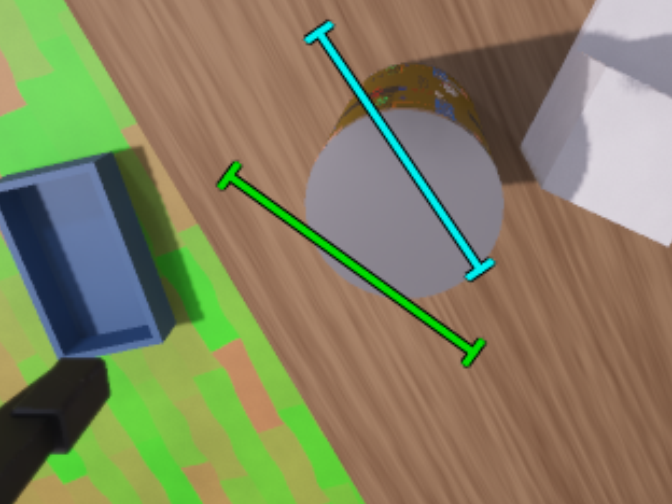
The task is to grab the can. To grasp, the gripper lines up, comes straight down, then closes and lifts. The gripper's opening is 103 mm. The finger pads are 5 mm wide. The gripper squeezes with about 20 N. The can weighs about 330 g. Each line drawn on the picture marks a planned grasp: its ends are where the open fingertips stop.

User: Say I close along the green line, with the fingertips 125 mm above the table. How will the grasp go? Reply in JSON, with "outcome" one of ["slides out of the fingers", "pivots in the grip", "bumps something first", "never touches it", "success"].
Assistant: {"outcome": "never touches it"}
